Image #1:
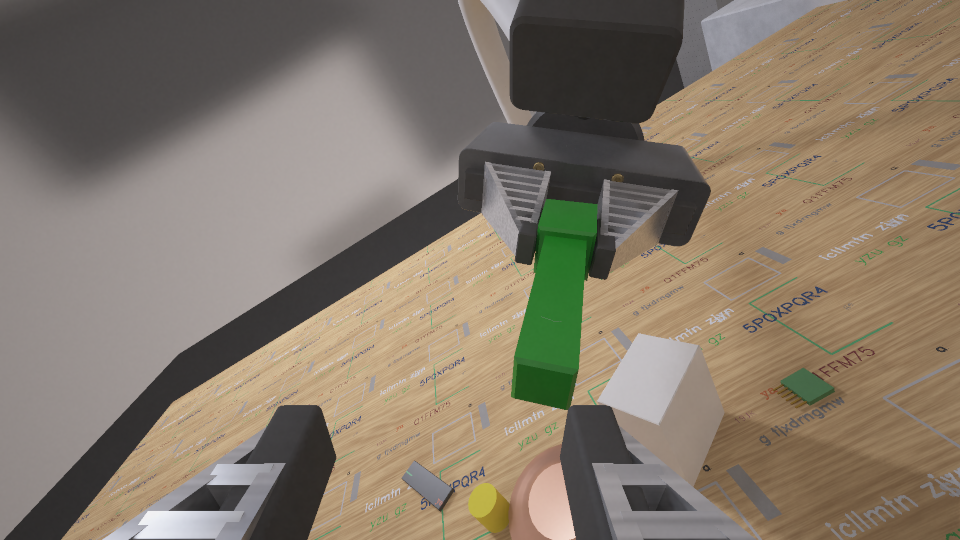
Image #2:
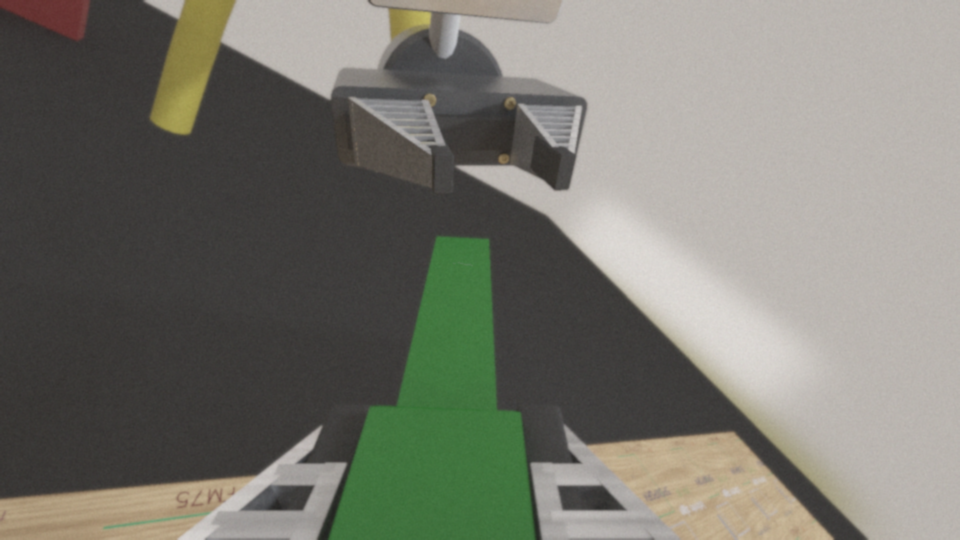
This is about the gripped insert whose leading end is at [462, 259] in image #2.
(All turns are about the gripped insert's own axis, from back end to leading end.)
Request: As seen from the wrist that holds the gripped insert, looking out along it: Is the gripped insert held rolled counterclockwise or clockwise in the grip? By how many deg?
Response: 3° clockwise
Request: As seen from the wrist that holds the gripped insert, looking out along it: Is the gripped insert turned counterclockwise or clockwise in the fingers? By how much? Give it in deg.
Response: 3° clockwise
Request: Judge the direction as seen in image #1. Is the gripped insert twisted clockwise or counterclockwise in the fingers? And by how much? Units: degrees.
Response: 3° counterclockwise
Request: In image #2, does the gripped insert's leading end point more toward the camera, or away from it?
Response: away
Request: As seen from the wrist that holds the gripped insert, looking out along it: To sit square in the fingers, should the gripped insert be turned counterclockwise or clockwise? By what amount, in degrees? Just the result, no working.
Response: 3° counterclockwise
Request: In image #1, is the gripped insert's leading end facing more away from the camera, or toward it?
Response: toward
